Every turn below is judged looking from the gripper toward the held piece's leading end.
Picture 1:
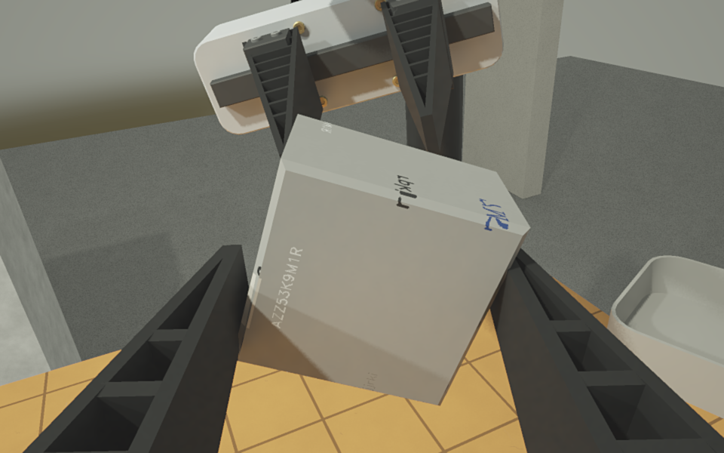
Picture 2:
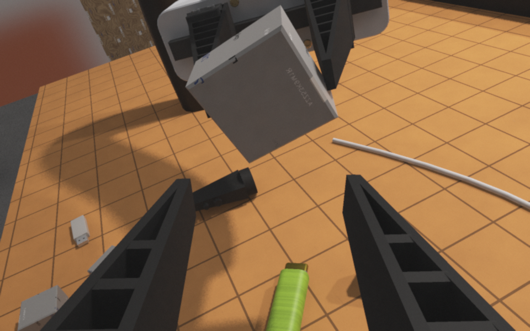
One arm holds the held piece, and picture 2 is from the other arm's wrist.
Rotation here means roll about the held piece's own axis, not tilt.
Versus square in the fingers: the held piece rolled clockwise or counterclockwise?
Clockwise

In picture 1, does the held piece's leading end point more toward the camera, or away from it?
Away
